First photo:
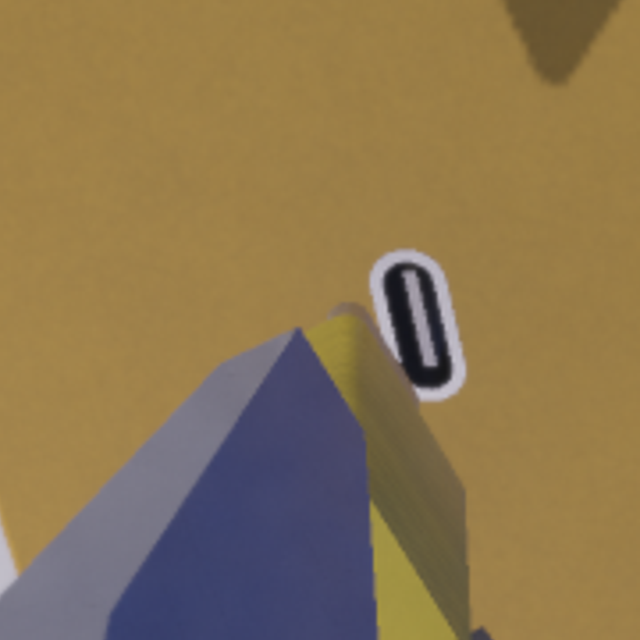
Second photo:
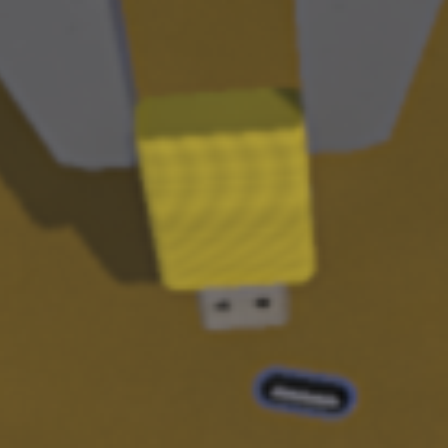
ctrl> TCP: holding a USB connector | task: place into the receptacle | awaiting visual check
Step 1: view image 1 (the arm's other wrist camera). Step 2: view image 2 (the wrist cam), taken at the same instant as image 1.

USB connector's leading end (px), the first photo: (373, 359)
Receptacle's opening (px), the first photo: (418, 326)
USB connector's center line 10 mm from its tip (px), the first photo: (372, 447)
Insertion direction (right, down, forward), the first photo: [0.18, -0.50, 0.85]
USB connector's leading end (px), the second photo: (245, 318)
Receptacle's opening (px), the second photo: (304, 393)
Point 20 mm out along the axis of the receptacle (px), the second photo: (282, 284)
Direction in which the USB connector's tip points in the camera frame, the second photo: [0.09, 0.64, 0.76]
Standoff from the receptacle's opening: 12.1 mm
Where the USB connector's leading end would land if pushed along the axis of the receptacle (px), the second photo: (261, 381)
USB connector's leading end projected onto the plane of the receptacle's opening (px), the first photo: (410, 260)
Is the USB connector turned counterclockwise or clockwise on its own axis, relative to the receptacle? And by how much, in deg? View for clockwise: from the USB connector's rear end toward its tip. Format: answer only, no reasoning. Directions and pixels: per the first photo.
16° counterclockwise
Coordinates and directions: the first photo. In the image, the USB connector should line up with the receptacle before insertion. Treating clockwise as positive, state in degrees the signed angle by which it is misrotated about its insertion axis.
-16°
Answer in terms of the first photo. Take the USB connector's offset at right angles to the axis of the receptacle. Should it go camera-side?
No.
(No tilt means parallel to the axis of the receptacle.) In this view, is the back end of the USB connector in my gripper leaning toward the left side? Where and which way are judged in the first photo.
No
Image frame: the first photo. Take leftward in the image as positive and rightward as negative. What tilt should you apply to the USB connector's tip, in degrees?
-9°
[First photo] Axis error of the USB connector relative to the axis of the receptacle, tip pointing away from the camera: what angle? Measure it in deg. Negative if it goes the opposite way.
5
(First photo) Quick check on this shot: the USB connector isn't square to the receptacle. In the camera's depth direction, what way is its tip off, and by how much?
Away from the camera, 5°
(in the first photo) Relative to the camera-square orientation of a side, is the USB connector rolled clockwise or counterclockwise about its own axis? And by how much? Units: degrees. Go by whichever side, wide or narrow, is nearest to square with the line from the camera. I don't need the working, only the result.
29° counterclockwise
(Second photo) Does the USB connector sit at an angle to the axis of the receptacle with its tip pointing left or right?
Left
